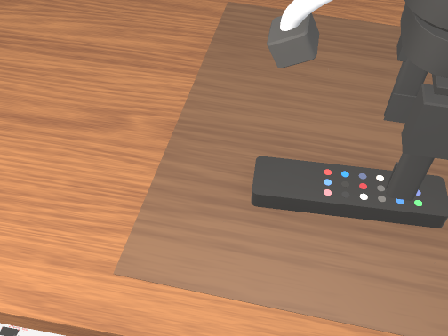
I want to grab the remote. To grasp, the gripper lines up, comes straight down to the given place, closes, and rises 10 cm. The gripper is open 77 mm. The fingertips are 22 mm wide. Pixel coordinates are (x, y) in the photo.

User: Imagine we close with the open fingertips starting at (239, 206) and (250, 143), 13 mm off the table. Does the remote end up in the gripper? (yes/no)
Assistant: no
